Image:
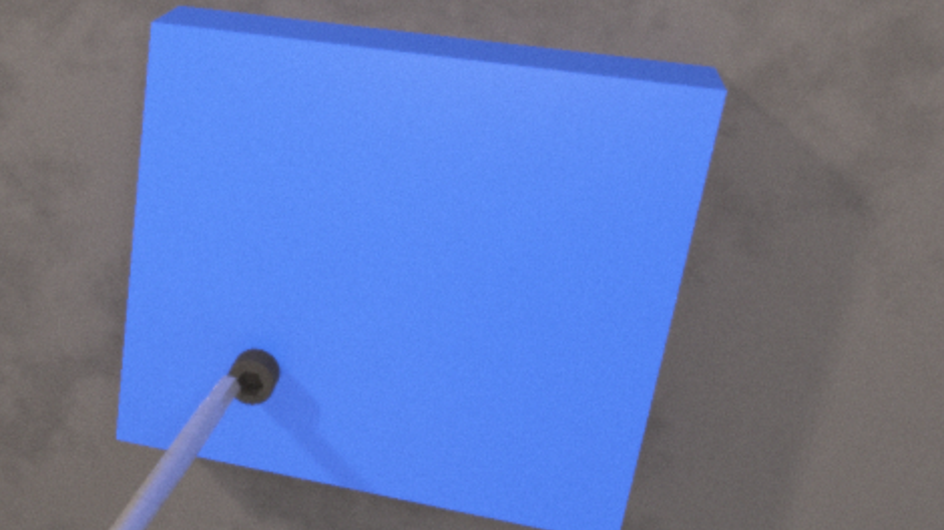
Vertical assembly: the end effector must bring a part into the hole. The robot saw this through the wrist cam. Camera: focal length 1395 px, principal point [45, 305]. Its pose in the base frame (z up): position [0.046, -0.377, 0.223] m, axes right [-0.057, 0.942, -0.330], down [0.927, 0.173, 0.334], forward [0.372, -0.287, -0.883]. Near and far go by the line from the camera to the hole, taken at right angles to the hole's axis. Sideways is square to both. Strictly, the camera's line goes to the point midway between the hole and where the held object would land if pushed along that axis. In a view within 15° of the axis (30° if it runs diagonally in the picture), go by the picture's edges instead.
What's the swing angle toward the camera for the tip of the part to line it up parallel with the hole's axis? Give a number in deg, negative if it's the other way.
1

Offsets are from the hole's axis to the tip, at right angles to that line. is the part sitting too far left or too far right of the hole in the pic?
too far left

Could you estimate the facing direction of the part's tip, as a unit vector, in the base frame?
[0.03, 0.04, -1.00]

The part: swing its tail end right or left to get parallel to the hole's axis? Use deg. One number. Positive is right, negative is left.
2

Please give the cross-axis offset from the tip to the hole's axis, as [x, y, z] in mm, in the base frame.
[0.1, 2.8, 0.0]
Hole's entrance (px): [249, 383]
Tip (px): [229, 385]
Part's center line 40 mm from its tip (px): [154, 493]
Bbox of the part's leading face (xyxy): [217, 375, 240, 396]
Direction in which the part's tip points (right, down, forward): [0.36, -0.30, 0.88]
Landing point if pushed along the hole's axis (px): [232, 379]
